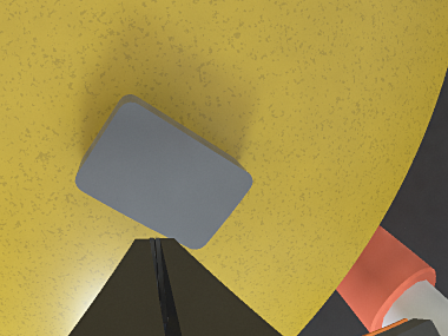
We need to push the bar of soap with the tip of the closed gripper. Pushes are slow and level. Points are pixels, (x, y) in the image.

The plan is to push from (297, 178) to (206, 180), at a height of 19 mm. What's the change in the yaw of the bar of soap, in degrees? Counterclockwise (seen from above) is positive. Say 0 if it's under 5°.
0

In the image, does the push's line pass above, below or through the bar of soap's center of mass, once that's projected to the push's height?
Through it

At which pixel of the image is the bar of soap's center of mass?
(164, 174)

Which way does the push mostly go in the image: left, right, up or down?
left
